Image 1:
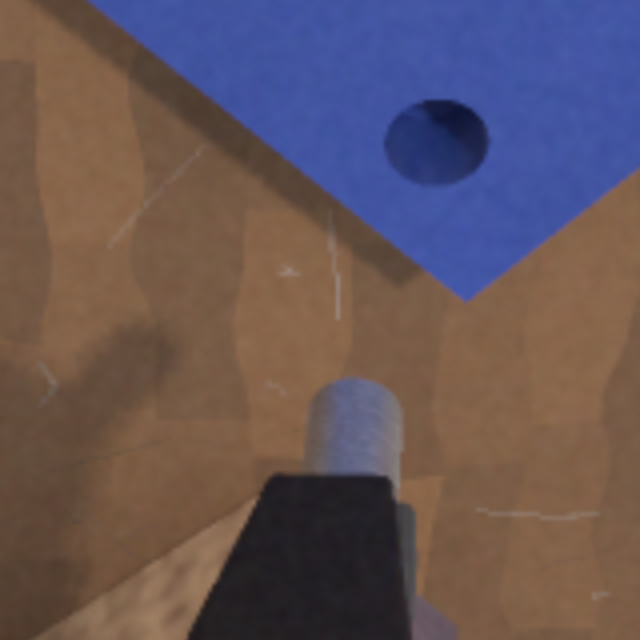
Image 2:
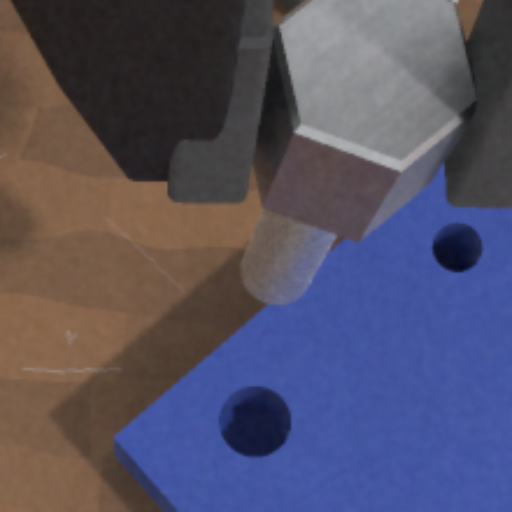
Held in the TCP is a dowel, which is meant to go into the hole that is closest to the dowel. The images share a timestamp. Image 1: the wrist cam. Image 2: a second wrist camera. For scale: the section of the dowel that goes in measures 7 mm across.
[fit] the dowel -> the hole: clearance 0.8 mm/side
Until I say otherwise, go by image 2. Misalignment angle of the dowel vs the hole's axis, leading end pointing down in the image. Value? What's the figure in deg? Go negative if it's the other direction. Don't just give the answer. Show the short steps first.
Leading end at (275, 271)
30 mm back along its center line: (351, 118)
If it were straight, that would be at (314, 153)
The difference has a component of 36.6 px up in the image
At about 12.82 px/mm, that's 36.6 / 12.82 = 2.9 mm
Its tail end leans asin(2.9 / 30) = 6° that way, so its leading end points down in the image
=> +6

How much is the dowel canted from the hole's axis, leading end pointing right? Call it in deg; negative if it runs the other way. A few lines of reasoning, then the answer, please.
Leading end at (275, 271)
30 mm back along its center line: (351, 118)
If it were straight, that would be at (314, 153)
The difference has a component of 37.4 px right
At about 13.11 px/mm, that's 37.4 / 13.11 = 2.9 mm
Its tail end leans asin(2.9 / 30) = 6° that way, so its leading end points left
=> -6

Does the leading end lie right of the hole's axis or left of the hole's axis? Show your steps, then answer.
Leading end at (275, 271), hole at (255, 421)
Gap along the axis ≈ 32.0 mm
Pushed straight in, it lands at (249, 351)
Its miss has a component of 5.3 px left
Scale that way ≈ 8.36 px/mm
Offset = 5.3 / 8.36 = 0.6 mm
=> left

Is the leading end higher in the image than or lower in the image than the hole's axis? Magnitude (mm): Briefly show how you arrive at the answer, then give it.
Leading end at (275, 271), hole at (255, 421)
Gap along the axis ≈ 32.0 mm
Pushed straight in, it lands at (249, 351)
Its miss has a component of 70.6 px up in the image
Scale that way ≈ 8.27 px/mm
Offset = 70.6 / 8.27 = 8.5 mm
=> higher, 8.5 mm
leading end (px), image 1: (355, 417)
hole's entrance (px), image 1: (436, 143)
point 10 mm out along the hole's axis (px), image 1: (446, 217)
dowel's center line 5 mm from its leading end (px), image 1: (351, 458)
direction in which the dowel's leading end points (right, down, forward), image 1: [-0.02, -0.66, 0.75]
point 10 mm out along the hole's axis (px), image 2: (262, 404)
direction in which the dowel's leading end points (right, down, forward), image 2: [-0.09, 0.15, 0.98]
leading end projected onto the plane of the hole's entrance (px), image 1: (333, 157)

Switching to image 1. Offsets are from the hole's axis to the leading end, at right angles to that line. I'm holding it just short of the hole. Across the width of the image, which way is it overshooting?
To the left.
